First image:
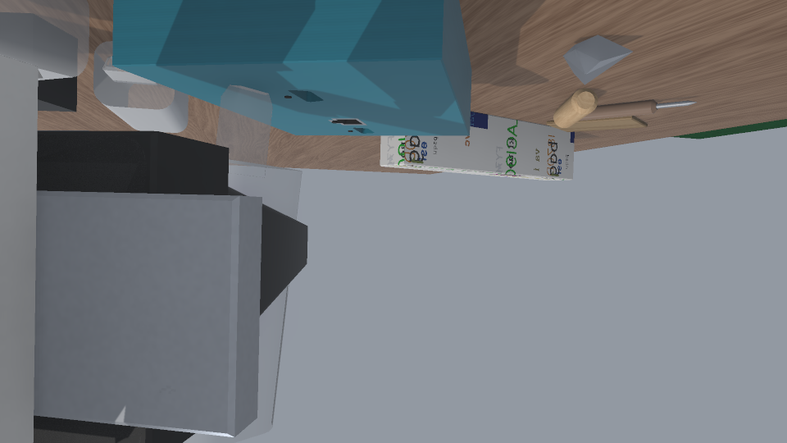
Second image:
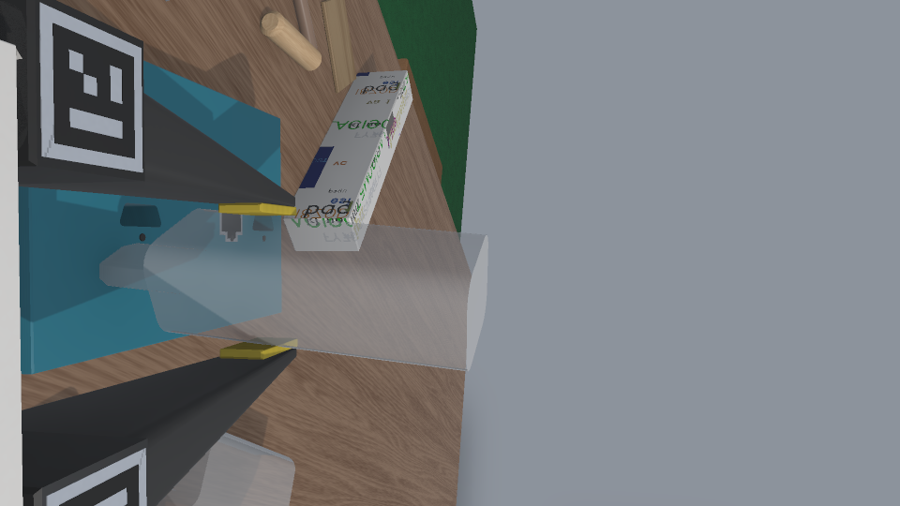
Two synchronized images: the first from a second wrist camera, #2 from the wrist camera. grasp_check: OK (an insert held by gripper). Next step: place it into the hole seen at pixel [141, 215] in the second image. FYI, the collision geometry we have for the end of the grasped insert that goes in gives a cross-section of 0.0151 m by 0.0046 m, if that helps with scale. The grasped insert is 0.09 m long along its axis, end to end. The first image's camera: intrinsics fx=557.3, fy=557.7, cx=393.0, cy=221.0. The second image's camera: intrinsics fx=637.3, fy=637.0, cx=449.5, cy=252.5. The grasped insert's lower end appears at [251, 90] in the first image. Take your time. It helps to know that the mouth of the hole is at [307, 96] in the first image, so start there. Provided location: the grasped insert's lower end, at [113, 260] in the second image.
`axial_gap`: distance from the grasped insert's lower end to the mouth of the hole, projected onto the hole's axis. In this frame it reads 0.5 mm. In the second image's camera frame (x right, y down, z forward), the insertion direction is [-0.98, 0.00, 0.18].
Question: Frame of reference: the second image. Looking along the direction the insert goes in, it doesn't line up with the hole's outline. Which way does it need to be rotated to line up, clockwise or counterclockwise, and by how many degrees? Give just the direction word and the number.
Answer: clockwise 28
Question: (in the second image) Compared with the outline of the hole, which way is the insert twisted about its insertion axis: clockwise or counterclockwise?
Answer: It's twisted counterclockwise.
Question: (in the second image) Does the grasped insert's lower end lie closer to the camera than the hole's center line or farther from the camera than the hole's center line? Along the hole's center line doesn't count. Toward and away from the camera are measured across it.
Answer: closer
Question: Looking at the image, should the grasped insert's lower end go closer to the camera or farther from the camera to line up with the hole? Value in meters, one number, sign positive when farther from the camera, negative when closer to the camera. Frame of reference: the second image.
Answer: 0.0114
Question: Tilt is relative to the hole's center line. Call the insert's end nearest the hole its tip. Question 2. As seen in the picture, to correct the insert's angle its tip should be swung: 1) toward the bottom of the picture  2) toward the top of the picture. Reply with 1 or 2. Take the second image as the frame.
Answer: 1
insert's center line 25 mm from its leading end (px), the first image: [241, 184]
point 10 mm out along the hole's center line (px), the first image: [306, 132]
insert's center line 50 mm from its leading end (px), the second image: [305, 281]
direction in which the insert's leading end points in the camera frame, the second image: [-0.98, -0.10, 0.18]
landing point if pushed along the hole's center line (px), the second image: [111, 260]
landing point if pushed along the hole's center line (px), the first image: [251, 87]
